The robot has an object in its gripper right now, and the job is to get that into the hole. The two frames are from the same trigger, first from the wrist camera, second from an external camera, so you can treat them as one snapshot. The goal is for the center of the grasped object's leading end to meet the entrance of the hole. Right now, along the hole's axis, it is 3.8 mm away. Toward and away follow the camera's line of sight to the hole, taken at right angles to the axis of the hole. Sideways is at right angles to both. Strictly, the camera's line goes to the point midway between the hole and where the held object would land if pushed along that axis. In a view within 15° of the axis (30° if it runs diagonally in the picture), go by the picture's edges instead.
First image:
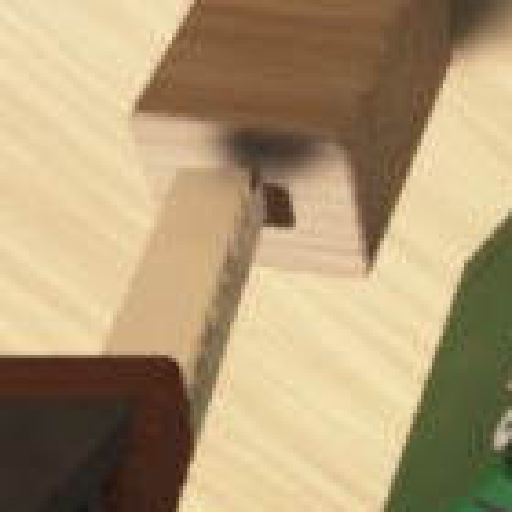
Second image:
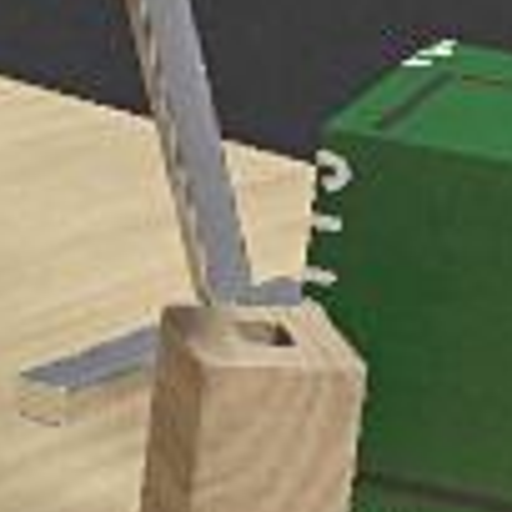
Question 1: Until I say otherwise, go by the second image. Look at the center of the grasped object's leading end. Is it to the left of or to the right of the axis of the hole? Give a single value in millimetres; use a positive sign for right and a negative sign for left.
-4.3
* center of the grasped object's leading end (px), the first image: [221, 195]
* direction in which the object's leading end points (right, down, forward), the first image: [-0.01, -0.57, 0.82]

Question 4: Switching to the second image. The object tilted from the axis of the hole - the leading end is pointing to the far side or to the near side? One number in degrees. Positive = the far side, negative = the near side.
-8

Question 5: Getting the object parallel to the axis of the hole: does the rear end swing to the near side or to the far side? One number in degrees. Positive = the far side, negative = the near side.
-8
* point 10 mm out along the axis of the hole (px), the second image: [274, 245]
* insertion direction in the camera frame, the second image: [-0.06, 0.95, 0.30]
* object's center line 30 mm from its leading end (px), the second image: [164, 28]
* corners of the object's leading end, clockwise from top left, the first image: [172, 166], [261, 166], [268, 222], [181, 222]
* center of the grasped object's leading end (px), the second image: [226, 299]
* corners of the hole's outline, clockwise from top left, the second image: [228, 320], [280, 322], [298, 346], [246, 344]
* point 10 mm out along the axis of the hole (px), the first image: [213, 284]
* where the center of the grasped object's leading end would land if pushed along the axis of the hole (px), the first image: [236, 164]
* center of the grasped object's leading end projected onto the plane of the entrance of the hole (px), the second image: [222, 333]
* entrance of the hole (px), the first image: [251, 202]

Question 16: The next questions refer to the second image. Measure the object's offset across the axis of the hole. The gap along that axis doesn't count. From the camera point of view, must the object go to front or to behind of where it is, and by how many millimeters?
To behind, 1.8 mm
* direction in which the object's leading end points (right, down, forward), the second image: [0.24, 0.96, 0.11]
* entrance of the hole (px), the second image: [263, 333]

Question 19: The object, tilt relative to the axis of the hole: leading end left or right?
right

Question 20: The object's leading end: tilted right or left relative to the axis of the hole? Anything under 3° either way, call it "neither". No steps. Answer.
right
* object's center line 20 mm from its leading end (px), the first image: [175, 322]

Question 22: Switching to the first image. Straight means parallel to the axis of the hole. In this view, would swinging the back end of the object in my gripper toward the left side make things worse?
No

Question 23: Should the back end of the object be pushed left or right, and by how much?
Left, 3°
